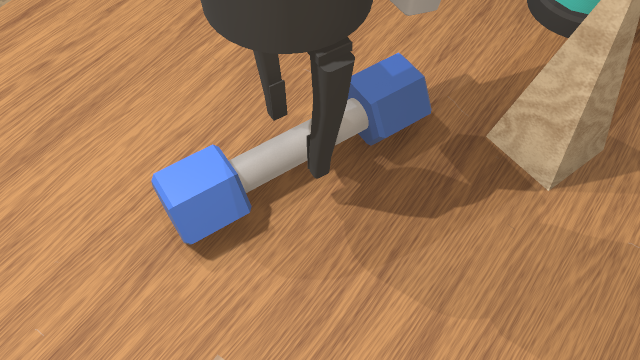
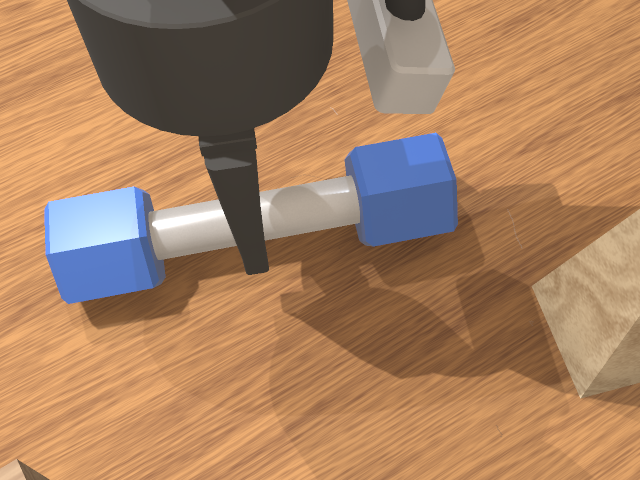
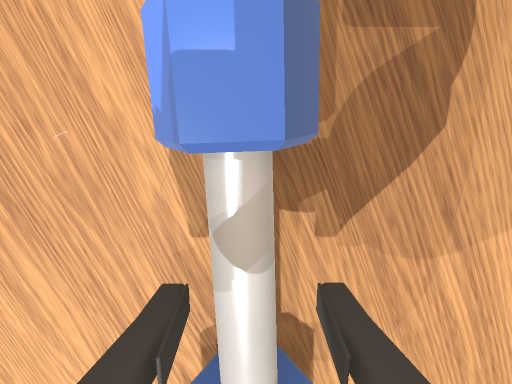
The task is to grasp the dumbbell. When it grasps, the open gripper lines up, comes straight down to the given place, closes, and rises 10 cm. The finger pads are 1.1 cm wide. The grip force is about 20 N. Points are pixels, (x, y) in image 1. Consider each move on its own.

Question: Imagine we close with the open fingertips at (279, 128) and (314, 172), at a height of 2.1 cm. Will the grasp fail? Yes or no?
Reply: No

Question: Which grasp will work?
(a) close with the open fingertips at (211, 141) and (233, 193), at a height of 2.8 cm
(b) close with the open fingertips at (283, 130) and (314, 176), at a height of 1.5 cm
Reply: (b)

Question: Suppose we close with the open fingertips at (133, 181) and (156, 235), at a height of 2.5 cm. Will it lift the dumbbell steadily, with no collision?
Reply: No

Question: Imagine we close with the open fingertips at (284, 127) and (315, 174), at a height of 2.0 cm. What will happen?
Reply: It's held firmly, and lifts cleanly.
